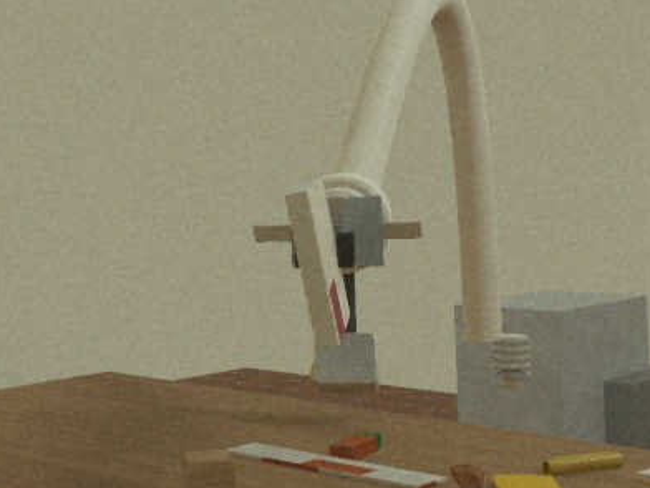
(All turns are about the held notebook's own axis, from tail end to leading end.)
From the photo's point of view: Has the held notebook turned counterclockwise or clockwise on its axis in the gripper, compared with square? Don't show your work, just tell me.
Counterclockwise
